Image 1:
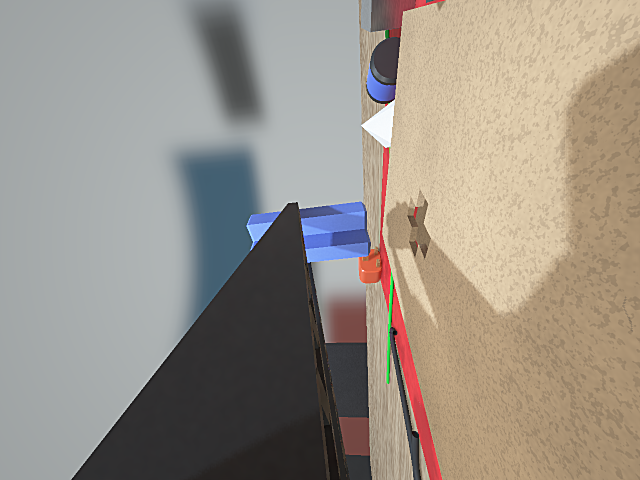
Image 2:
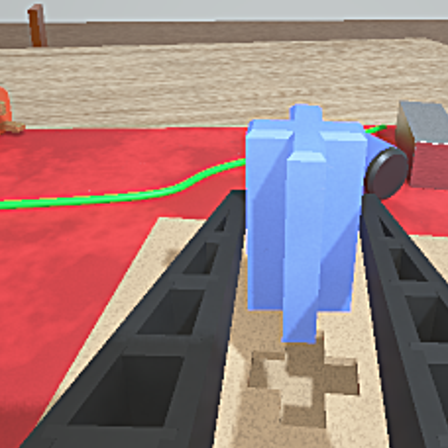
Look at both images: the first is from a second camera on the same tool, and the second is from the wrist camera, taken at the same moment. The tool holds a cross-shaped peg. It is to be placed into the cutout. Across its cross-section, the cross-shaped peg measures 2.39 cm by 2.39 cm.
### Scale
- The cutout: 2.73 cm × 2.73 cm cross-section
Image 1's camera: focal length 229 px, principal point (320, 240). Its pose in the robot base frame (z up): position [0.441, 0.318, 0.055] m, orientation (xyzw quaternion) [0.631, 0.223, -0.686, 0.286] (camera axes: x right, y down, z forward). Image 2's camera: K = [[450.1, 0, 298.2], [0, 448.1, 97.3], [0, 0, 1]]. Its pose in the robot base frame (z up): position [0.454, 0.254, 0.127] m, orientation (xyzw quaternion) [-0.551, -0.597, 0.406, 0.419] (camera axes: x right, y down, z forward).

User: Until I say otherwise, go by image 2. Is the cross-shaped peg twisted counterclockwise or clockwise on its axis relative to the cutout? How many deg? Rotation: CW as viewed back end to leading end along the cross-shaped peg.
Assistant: Counterclockwise, 2°
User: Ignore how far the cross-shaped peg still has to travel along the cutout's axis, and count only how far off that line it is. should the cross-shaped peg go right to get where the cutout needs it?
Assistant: yes
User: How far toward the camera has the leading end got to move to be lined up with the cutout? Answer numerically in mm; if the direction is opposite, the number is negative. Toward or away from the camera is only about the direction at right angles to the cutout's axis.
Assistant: 2
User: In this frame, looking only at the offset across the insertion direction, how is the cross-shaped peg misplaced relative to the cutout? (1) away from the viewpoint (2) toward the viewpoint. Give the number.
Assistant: 1
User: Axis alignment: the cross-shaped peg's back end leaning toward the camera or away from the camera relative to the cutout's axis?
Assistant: Toward
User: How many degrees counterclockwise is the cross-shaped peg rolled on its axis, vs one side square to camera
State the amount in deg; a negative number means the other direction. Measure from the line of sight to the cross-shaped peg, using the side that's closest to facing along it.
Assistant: 2
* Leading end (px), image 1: (365, 230)
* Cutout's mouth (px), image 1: (417, 225)
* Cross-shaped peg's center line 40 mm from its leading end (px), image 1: (273, 240)
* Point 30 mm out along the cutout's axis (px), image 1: (342, 229)
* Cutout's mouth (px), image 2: (304, 372)
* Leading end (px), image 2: (299, 302)
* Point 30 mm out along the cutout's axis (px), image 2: (311, 275)
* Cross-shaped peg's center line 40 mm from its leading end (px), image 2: (305, 159)
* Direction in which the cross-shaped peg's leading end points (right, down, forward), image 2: [-0.03, 0.93, 0.38]
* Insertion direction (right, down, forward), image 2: [-0.05, 0.95, 0.32]
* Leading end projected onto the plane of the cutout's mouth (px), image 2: (294, 364)
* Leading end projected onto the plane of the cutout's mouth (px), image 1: (414, 227)
